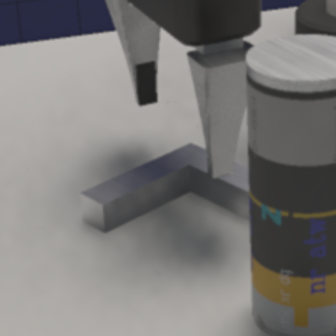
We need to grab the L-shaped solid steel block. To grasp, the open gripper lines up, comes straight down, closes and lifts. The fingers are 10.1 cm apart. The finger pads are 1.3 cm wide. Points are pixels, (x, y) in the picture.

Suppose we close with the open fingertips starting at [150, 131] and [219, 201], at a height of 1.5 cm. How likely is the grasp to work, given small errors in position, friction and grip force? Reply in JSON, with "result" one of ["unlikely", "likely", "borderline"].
{"result": "borderline"}
